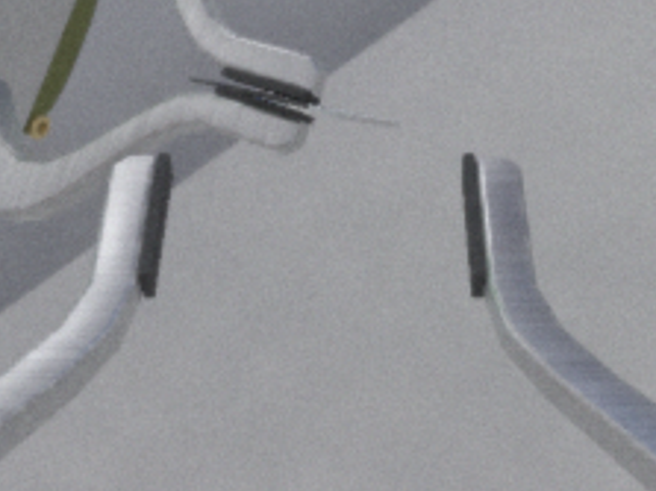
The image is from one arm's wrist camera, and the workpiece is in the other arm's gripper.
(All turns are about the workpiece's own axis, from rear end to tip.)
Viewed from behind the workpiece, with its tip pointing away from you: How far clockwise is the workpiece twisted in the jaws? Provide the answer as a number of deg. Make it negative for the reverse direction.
10
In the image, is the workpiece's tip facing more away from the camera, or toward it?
Toward
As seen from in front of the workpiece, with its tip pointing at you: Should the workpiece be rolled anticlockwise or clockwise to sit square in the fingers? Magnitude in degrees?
Clockwise, 10 degrees
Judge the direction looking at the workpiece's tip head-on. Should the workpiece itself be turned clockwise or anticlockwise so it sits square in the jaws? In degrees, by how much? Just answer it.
Clockwise, 10 degrees
